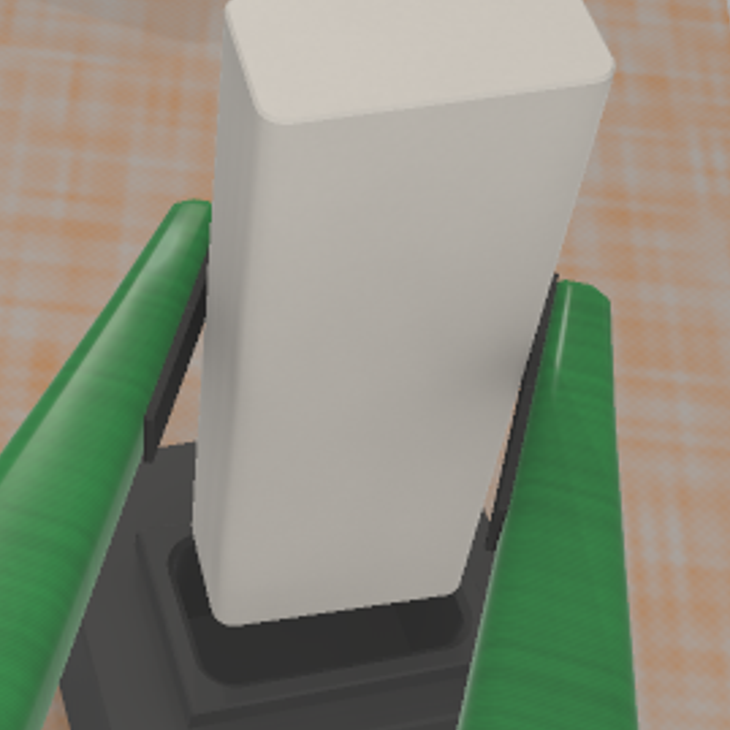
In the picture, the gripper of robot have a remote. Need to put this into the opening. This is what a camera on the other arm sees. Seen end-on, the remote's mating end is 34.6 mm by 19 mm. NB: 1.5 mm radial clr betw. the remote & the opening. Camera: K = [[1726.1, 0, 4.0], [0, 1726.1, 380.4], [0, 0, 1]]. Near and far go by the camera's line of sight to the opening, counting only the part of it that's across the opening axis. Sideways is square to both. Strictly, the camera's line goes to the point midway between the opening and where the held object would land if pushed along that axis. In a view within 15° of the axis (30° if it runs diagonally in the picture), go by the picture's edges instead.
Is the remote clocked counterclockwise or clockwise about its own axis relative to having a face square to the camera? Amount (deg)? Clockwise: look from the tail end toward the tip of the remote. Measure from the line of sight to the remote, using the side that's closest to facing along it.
counterclockwise, 23°

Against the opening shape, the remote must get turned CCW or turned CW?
CCW

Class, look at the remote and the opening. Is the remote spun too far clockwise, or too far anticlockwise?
clockwise

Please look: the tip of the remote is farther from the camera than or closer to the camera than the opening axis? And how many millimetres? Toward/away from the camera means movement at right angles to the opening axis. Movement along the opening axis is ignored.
farther, 5 mm

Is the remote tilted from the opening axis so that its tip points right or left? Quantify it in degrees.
right, 5°

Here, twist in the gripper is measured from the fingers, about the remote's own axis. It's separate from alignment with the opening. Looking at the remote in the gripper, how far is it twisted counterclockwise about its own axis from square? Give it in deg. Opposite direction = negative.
27
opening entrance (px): (318, 590)
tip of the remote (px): (323, 553)
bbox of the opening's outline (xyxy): [167, 502, 475, 685]
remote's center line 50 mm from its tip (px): (364, 325)
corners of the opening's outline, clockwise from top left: (167, 545), (419, 502), (475, 637), (210, 685)
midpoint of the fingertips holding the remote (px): (384, 259)
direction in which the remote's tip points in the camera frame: [0.05, 0.61, 0.79]
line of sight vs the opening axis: 31°
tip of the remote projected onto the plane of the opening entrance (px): (321, 559)
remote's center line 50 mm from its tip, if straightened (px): (400, 337)
